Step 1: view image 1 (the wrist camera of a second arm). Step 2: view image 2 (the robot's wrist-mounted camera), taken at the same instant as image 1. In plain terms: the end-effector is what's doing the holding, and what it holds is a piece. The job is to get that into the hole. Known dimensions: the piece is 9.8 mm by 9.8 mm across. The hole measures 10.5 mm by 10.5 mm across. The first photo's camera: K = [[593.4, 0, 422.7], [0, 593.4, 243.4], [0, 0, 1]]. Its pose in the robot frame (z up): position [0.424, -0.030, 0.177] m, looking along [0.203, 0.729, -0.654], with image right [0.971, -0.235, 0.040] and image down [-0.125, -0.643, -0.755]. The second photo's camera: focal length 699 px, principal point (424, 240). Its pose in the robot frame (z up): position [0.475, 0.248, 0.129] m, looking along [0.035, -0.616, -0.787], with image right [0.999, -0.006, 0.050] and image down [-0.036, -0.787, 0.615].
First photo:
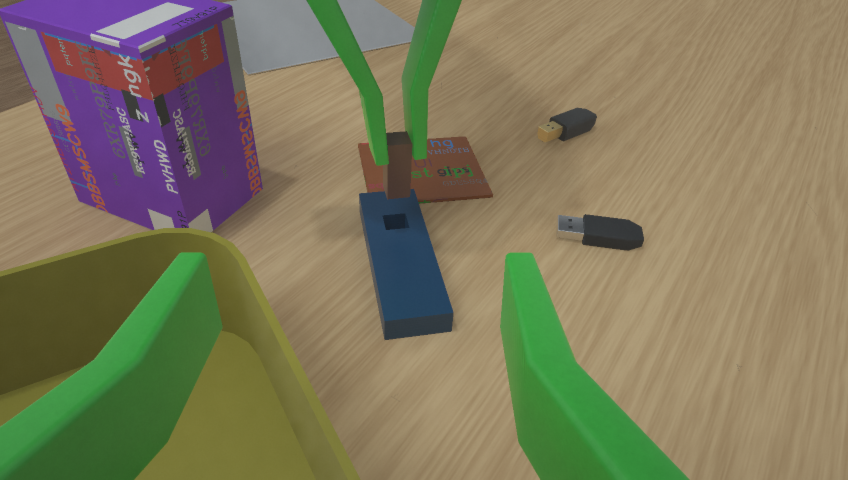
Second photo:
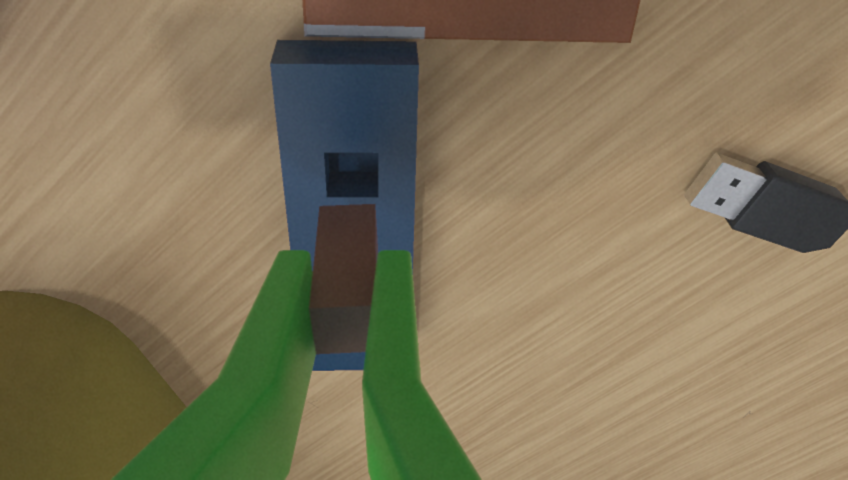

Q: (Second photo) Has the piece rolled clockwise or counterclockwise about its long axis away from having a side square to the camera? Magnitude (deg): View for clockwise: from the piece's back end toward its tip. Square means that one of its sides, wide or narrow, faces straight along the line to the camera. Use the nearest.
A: counterclockwise, 6 degrees

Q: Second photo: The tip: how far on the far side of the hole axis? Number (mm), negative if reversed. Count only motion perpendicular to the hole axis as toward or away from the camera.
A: 0.3
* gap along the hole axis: 16.7 mm
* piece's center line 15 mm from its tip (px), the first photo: (397, 161)
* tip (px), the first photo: (396, 191)
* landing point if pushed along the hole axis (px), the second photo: (352, 176)
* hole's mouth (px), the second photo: (351, 175)
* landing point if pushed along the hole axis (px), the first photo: (396, 221)

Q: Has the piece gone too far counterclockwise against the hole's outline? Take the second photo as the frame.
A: Yes

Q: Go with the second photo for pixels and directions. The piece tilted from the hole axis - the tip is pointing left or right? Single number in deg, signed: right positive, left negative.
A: -1
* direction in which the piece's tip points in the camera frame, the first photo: [-0.05, 0.76, 0.65]
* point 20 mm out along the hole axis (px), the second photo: (348, 237)
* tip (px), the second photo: (349, 227)
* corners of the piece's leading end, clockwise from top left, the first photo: (382, 185), (405, 183), (410, 197), (387, 199)
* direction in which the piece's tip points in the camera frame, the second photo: [-0.06, -0.62, 0.79]
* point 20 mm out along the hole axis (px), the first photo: (396, 184)
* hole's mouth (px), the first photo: (395, 221)
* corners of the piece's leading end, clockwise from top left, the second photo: (319, 205), (375, 203), (377, 247), (324, 249)
